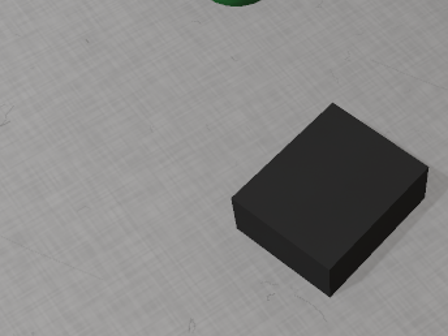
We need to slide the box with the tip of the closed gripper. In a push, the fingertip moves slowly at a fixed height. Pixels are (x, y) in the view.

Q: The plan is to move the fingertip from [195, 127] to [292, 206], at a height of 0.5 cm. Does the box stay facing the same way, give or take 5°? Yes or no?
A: No
